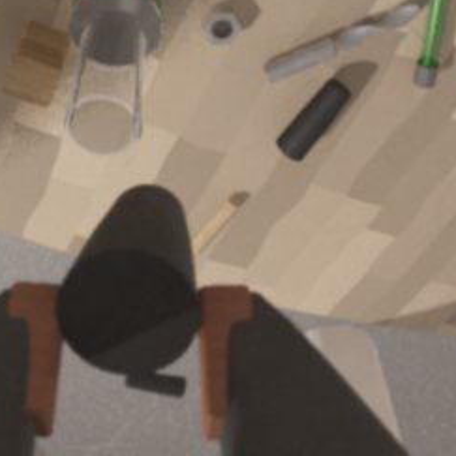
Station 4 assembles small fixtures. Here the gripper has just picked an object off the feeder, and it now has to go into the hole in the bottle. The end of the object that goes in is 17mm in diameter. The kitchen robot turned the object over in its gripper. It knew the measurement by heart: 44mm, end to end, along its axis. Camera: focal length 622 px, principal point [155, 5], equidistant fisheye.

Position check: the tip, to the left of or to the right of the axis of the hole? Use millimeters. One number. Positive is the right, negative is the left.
+11.2
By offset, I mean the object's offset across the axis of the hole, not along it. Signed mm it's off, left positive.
-11.2 mm
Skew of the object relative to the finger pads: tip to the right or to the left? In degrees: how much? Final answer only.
Right, 3°
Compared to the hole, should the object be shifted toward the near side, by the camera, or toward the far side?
Toward the far side, 10.5 mm.
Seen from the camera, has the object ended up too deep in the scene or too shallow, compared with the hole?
Too shallow
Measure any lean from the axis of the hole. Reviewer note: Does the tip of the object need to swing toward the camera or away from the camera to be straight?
The tip needs to swing 29° toward the camera.
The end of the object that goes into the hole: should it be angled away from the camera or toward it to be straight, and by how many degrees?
Toward the camera, 29°
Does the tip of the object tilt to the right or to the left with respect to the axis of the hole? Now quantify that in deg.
Right, 5°
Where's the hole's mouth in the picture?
[102, 127]
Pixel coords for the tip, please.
[147, 220]
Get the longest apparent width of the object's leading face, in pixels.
76 px
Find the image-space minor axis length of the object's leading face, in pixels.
72 px
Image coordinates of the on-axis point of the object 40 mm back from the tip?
[129, 302]
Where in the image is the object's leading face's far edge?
[143, 255]
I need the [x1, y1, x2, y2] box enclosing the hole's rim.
[69, 99, 136, 153]
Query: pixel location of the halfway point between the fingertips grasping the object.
[131, 299]
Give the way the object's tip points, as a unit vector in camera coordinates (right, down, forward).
[0.05, 0.07, 1.00]
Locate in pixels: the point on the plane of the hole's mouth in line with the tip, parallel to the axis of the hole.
[149, 96]
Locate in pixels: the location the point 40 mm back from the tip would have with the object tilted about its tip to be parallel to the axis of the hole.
[145, 404]
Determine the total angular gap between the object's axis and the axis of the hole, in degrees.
29°
